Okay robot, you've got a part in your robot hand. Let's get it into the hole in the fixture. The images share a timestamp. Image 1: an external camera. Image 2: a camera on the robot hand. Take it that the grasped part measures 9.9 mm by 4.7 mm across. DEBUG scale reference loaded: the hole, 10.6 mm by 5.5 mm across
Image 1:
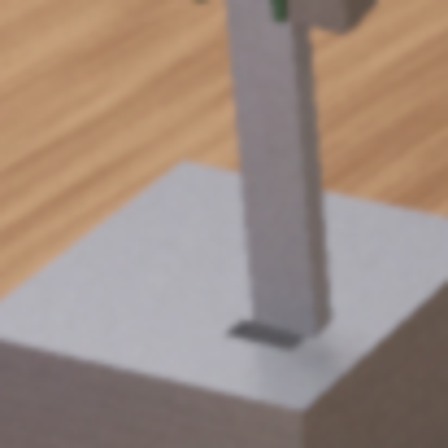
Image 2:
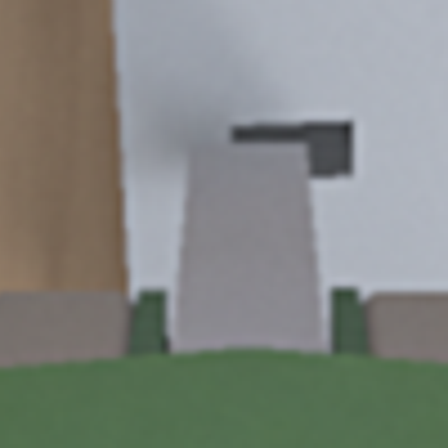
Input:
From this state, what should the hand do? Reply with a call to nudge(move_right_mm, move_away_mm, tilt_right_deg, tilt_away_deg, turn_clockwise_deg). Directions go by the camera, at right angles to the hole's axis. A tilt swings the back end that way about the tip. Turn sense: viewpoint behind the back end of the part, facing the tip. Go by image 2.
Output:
nudge(4.0, 0.0, 1, 10, -2)
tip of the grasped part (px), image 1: (292, 321)
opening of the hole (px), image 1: (266, 334)
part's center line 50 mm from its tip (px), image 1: (267, 9)
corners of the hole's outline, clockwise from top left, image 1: (222, 335), (241, 319), (310, 334), (291, 350)
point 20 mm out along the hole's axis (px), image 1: (264, 201)
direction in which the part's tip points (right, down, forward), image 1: [0.03, 0.79, 0.61]
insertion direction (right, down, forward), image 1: [-0.02, 0.89, 0.46]
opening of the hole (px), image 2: (292, 151)
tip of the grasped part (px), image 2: (248, 170)
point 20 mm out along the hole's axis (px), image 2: (307, 259)
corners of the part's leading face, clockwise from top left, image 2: (190, 144), (306, 143), (306, 197), (190, 197)
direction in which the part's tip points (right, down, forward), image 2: [0.01, -0.19, 0.98]
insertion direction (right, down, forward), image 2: [-0.03, -0.36, 0.93]
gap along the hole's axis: 2.9 mm
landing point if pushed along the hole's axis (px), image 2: (246, 156)
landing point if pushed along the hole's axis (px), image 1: (292, 339)
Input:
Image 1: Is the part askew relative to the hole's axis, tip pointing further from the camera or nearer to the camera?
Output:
further
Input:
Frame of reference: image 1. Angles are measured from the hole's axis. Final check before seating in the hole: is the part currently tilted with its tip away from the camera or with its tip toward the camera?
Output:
It is tilted with its tip 10.0° away from the camera.
